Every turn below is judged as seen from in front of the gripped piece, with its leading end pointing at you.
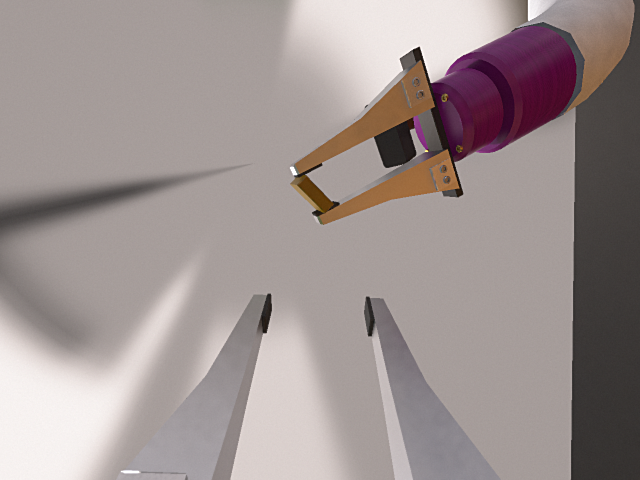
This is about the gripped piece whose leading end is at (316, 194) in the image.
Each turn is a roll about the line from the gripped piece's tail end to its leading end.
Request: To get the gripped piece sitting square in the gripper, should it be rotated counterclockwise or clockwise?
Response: Clockwise
